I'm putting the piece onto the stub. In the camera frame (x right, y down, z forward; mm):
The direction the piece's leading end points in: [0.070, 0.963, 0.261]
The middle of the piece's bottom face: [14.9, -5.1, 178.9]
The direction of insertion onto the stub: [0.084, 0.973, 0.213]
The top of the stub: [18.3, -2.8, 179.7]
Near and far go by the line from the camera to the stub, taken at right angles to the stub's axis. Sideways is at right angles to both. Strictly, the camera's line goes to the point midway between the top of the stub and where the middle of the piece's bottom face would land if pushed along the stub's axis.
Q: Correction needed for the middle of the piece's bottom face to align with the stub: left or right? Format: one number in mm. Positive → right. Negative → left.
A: 3.1

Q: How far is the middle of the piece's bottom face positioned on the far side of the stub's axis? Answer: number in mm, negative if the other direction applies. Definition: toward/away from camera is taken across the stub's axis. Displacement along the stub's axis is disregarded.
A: -0.5

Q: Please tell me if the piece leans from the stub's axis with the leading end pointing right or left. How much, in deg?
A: Left, 1°

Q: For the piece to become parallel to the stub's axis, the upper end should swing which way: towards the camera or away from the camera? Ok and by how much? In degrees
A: Away, 3°
